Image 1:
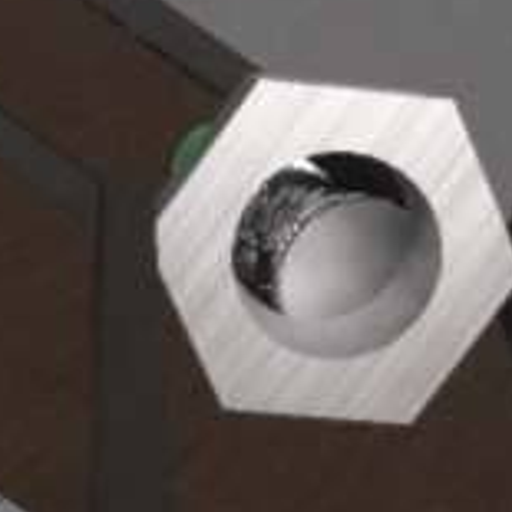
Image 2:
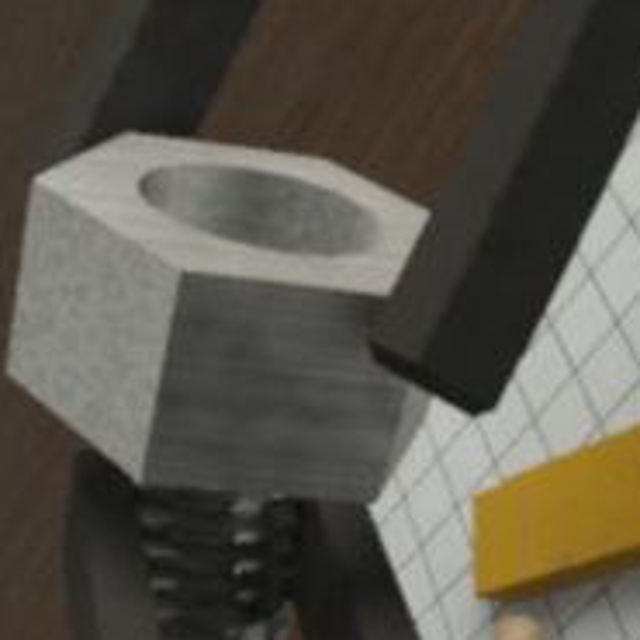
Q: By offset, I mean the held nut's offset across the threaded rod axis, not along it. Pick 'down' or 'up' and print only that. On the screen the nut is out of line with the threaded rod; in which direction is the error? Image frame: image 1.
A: up

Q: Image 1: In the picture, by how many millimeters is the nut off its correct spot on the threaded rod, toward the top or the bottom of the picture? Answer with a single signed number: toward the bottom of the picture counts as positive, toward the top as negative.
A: -8.4 mm

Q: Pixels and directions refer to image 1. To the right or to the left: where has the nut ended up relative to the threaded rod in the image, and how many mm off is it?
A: To the left, 7.6 mm

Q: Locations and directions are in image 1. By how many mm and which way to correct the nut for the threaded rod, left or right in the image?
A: 7.6 mm right

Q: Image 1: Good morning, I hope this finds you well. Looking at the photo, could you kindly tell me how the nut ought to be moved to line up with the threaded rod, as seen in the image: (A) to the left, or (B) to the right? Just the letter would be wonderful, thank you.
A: B

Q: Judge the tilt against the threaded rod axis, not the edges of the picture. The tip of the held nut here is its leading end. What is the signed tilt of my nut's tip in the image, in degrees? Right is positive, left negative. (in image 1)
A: 4°
